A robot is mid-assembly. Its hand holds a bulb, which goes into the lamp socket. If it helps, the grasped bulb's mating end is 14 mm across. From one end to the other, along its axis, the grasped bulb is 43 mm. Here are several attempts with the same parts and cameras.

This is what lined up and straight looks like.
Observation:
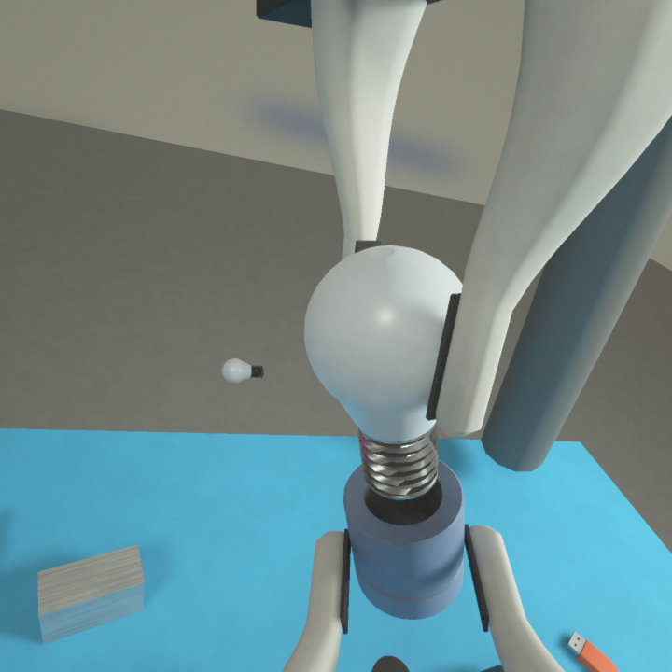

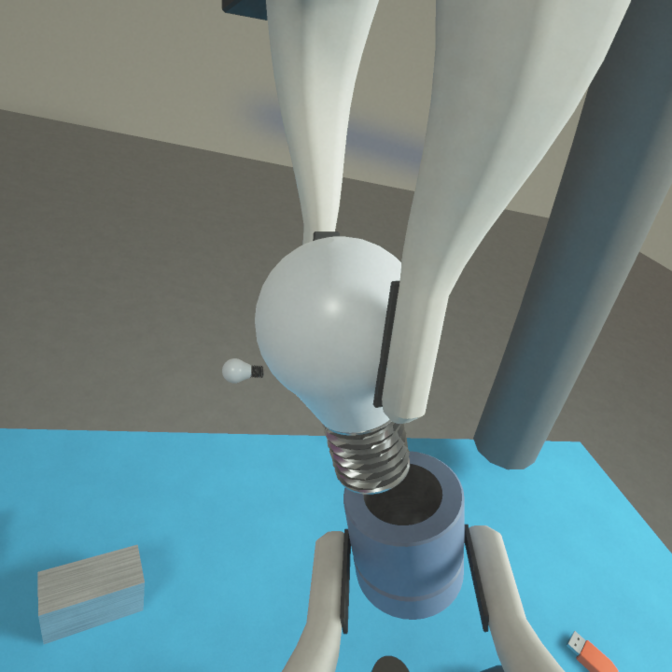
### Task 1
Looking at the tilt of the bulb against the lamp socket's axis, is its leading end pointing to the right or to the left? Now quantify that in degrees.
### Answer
Right, 4.6 degrees

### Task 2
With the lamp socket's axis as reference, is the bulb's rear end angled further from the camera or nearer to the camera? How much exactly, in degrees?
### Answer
Further, 2.8 degrees

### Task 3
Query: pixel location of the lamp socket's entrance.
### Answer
[402, 492]

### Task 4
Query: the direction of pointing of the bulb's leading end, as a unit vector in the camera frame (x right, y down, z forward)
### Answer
[0.21, 0.87, 0.45]

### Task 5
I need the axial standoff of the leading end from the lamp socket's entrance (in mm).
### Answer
7.4 mm

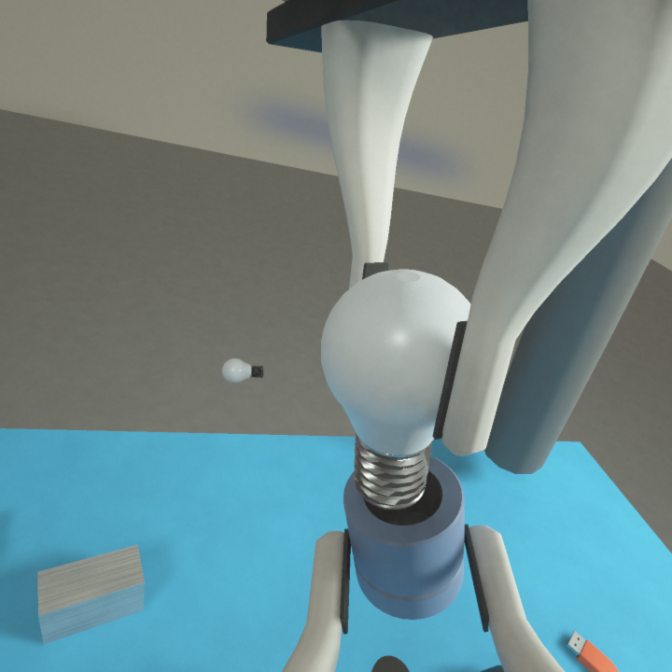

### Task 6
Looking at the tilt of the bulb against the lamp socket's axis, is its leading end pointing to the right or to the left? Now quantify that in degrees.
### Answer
Left, 7.8 degrees

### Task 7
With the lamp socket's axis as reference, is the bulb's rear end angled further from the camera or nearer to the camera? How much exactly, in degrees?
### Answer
Nearer, 0.3 degrees

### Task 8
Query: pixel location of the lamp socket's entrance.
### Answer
[402, 492]

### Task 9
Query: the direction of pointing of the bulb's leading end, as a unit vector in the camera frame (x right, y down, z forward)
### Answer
[-0.01, 0.86, 0.51]

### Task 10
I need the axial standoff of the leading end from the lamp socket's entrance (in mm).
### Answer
1.0 mm

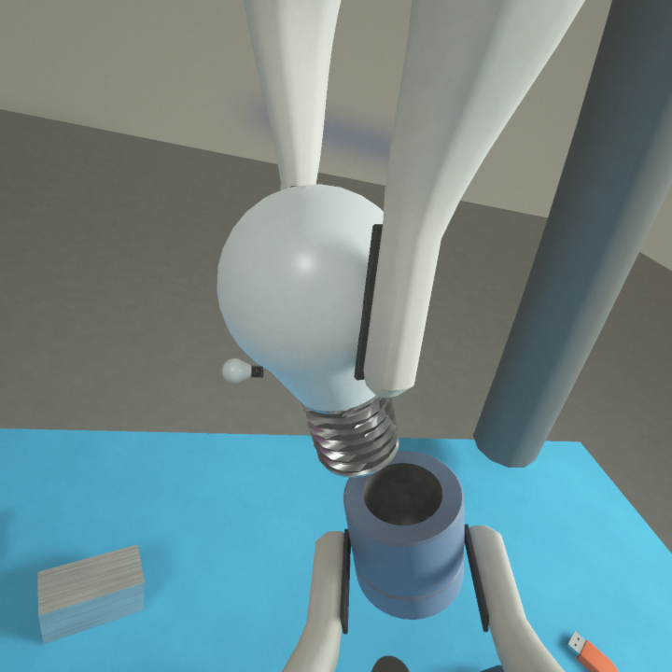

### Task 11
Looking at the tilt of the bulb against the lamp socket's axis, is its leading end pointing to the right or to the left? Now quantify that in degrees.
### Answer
Right, 4.9 degrees

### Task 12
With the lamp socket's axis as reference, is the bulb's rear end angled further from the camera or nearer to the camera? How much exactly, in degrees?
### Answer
Nearer, 0.8 degrees

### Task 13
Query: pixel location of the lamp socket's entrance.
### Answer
[402, 492]

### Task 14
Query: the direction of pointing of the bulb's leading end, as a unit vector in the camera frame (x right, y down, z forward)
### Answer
[0.21, 0.84, 0.50]

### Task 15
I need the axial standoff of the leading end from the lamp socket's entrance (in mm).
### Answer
16.5 mm

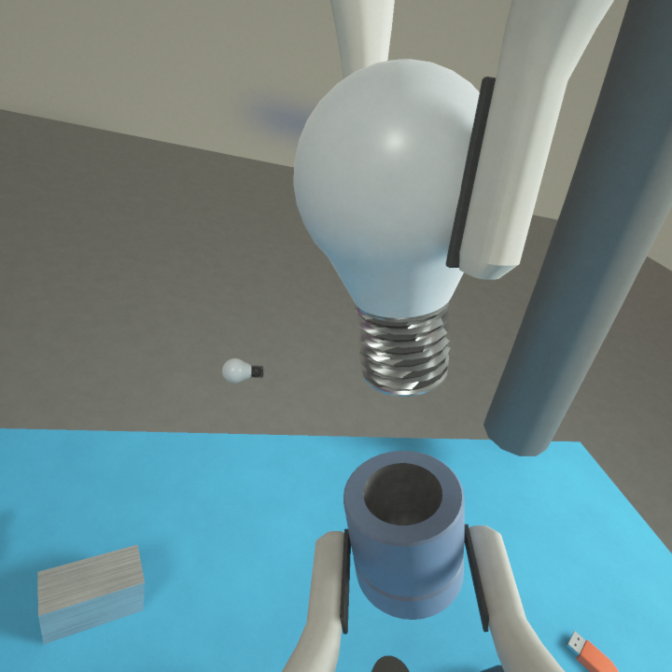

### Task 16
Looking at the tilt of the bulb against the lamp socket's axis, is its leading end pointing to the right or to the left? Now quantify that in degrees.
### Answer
Left, 1.4 degrees

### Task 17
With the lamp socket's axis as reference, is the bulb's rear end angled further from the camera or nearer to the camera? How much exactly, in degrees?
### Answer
Nearer, 3.1 degrees

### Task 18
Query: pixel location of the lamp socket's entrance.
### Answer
[402, 492]

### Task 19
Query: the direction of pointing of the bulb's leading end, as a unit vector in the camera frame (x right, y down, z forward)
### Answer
[0.11, 0.83, 0.54]

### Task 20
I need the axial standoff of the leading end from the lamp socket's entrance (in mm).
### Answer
28.2 mm
